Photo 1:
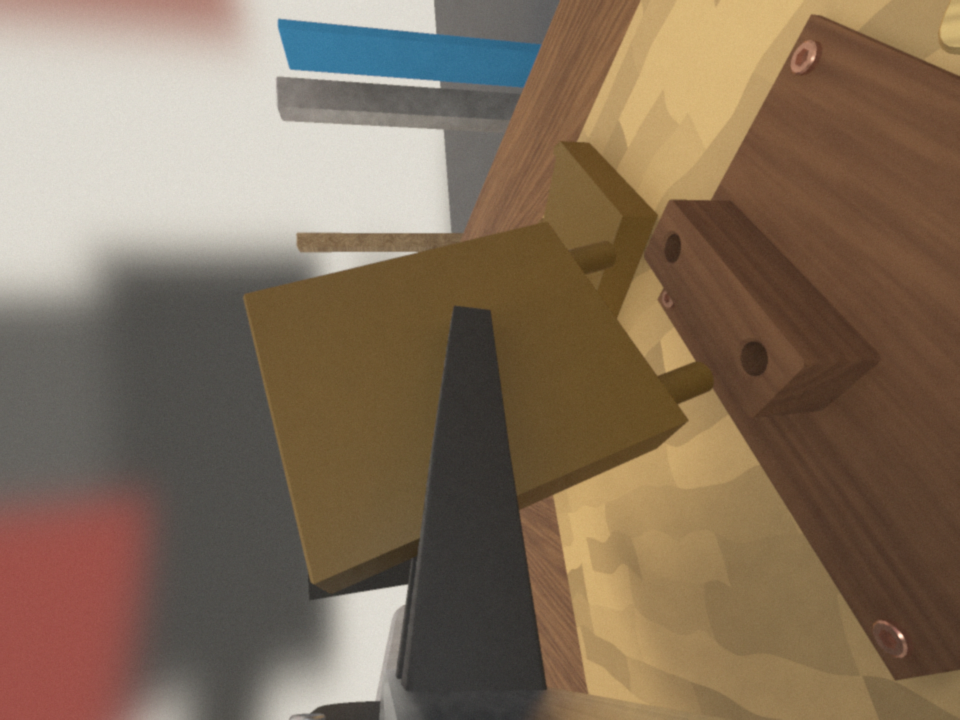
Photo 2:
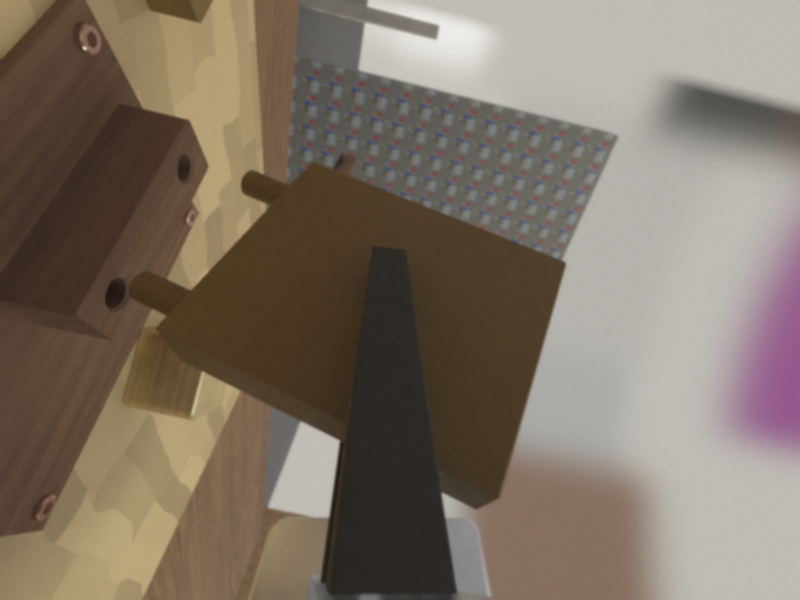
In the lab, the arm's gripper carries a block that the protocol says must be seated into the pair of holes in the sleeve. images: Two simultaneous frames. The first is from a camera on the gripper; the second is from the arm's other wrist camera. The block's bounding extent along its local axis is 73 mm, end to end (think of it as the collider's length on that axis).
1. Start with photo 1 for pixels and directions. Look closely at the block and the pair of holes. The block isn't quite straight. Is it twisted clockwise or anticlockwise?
clockwise

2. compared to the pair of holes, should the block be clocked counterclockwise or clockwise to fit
counterclockwise

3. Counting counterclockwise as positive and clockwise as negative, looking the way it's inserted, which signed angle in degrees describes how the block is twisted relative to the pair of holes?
-8°

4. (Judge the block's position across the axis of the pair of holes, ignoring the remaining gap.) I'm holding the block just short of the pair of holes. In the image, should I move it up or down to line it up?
up

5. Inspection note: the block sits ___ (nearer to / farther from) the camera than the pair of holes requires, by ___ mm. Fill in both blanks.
Farther from, 2 mm

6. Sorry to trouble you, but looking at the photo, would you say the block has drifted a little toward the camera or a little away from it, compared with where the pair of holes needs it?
away

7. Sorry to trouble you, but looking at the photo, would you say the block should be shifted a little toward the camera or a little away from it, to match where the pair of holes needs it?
toward

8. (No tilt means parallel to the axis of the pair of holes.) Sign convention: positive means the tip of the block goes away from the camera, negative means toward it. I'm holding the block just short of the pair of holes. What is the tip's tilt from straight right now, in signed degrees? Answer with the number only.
7

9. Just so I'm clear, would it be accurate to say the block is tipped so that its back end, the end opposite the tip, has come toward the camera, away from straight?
Yes

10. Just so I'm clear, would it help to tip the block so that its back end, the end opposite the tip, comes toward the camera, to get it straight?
No

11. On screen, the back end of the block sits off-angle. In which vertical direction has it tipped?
Down

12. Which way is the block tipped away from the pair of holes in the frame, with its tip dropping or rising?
rising

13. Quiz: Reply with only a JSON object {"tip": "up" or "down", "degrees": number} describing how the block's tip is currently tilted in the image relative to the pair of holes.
{"tip": "up", "degrees": 14}
